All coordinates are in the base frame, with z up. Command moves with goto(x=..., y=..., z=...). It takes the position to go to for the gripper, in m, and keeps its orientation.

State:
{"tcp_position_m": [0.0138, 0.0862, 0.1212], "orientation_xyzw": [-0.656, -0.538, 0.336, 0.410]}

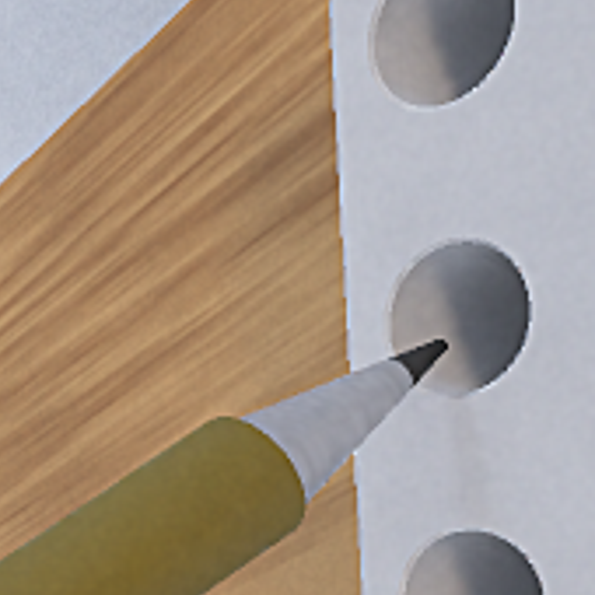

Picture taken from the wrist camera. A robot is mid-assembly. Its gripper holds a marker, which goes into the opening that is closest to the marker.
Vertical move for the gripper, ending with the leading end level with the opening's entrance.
goto(x=0.0138, y=0.0862, z=0.1208)
